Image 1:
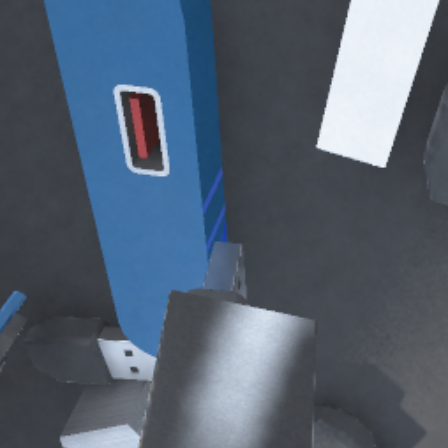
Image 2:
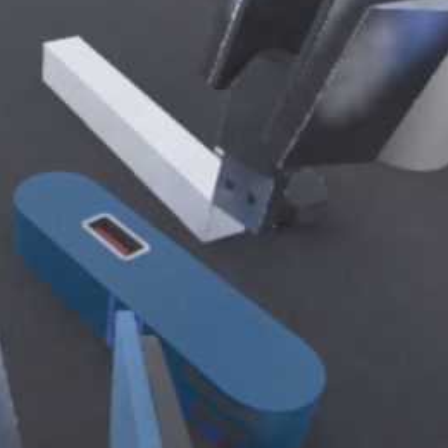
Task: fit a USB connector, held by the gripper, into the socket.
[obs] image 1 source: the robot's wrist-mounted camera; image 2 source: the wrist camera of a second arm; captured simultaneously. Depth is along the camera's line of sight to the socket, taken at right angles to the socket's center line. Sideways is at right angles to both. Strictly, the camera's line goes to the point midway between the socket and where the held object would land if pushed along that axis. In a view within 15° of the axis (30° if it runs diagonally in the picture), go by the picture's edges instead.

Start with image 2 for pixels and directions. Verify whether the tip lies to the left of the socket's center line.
no
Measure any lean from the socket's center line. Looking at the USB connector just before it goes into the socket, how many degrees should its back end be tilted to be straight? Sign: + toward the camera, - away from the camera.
+3°
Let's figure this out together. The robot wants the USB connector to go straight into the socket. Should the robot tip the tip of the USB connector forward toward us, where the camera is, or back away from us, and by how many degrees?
Back away from us, 3 degrees.
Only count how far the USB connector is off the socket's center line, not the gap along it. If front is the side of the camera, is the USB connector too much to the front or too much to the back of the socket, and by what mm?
Too much to the front, 1.0 mm.
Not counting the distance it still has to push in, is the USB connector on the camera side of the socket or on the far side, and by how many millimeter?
On the camera side, 1.0 mm.
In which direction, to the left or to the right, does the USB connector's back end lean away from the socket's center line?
right
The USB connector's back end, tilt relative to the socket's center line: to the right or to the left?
right
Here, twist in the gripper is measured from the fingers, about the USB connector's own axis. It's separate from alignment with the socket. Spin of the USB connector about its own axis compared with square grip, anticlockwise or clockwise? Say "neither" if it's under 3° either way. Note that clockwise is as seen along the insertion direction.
anticlockwise
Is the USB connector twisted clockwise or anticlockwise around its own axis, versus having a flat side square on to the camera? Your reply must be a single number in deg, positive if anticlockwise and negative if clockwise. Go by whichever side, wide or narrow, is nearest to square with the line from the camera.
-36
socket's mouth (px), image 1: (143, 132)
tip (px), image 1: (231, 272)
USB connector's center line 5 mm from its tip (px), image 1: (226, 292)
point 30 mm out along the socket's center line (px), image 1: (63, 253)
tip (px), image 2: (241, 215)
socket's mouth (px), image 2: (115, 235)
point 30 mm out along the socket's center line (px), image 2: (127, 93)
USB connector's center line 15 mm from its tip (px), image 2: (263, 141)
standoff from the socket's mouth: 9.0 mm
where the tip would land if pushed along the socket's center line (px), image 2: (232, 254)
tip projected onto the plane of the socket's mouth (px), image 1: (243, 238)
